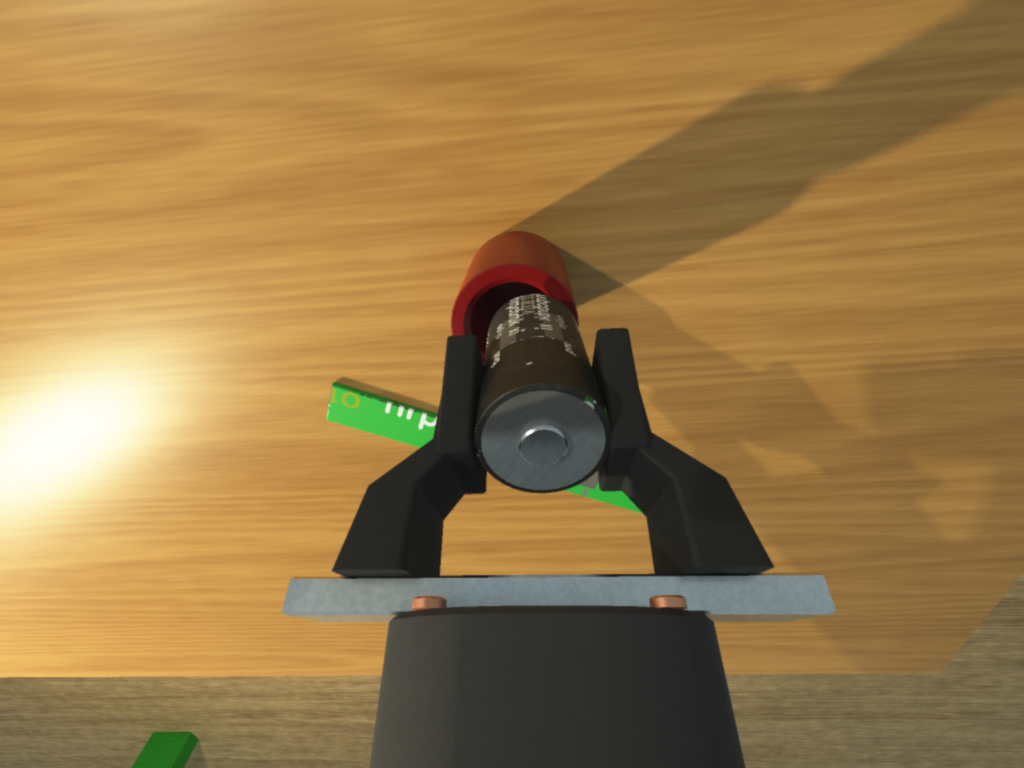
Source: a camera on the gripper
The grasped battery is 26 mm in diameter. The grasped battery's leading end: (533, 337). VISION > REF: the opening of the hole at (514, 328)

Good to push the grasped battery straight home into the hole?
No. Shift the grasped battery 5.6 mm to the left. Then push it straight in.
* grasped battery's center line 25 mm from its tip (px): (537, 379)
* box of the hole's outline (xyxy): [469, 284, 559, 367]
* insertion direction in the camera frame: [0.04, -0.52, 0.85]
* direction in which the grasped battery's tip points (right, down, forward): [0.01, -0.51, 0.86]
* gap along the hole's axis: 7.3 mm
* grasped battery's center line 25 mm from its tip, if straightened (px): (534, 381)
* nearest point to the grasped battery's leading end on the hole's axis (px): (513, 338)
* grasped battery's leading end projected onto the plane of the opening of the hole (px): (533, 327)
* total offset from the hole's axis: 5.6 mm
